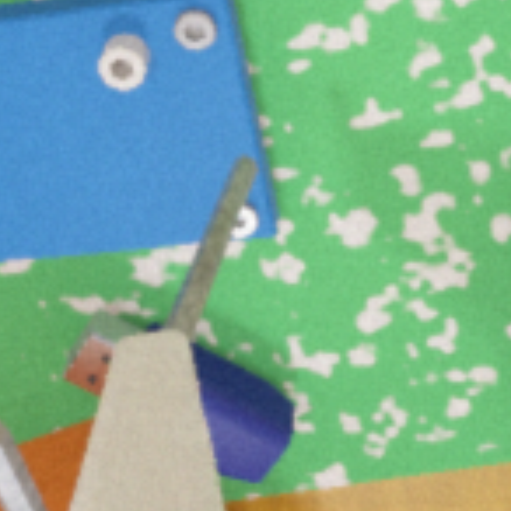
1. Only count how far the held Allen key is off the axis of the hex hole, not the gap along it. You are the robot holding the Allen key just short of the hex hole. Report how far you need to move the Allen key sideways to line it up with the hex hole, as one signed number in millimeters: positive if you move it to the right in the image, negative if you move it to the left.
-20.6 mm
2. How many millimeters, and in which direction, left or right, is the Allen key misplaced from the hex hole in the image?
20.6 mm, right
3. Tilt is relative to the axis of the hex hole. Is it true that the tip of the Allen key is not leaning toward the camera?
No
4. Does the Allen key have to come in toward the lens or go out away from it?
out
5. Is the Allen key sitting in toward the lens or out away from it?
in
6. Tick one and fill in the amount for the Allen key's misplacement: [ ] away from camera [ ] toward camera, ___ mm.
Toward camera, 6.1 mm
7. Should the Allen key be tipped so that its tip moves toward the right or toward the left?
Its tip should move toward the left.
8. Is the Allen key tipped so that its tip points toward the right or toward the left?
Its tip points toward the right.
